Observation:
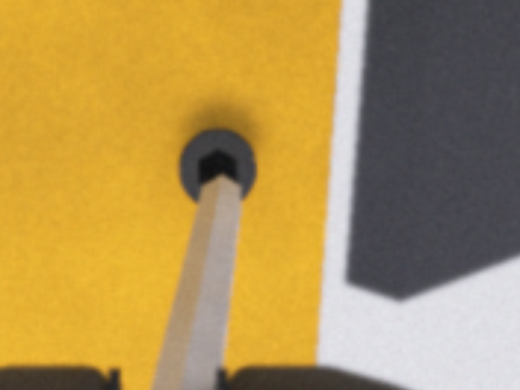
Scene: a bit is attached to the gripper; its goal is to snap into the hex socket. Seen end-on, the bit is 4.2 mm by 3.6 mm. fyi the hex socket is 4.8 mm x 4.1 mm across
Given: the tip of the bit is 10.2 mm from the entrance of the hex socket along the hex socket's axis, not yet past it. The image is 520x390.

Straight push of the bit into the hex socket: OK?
No. Swing the bit's rear end 5° right, pivoting on its leading end. Then slide it straight in.

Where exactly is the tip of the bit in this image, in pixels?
(221, 197)

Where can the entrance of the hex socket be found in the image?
(217, 171)

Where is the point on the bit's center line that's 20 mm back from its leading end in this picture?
(210, 261)

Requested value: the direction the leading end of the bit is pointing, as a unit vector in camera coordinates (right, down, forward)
[0.09, -0.43, 0.90]

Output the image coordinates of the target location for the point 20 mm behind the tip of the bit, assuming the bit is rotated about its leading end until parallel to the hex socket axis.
(233, 267)

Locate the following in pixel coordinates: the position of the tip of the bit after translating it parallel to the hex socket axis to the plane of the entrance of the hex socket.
(217, 170)
